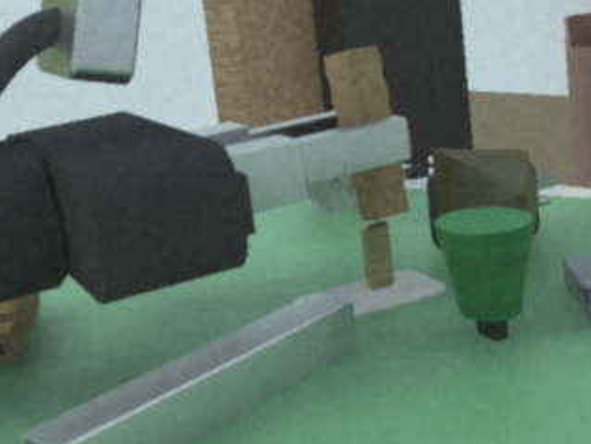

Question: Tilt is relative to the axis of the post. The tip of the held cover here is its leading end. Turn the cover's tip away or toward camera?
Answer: away
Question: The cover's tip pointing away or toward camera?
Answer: toward
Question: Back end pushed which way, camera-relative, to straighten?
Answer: Toward the camera.
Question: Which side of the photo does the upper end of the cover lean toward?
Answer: The left.
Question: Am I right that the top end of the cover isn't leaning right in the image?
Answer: Yes
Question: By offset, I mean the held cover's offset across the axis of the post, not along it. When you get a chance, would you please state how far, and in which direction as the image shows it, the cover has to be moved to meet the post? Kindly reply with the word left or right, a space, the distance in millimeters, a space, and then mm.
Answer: left 5.3 mm
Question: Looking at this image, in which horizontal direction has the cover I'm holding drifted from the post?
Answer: To the right.
